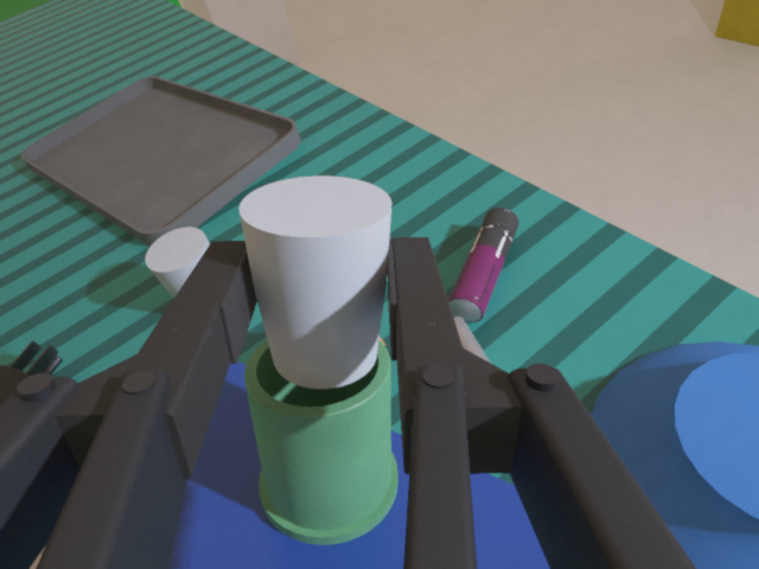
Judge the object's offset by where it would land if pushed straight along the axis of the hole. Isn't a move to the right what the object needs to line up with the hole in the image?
No
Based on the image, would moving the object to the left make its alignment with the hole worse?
No
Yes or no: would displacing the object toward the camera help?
Yes
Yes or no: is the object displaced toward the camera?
No
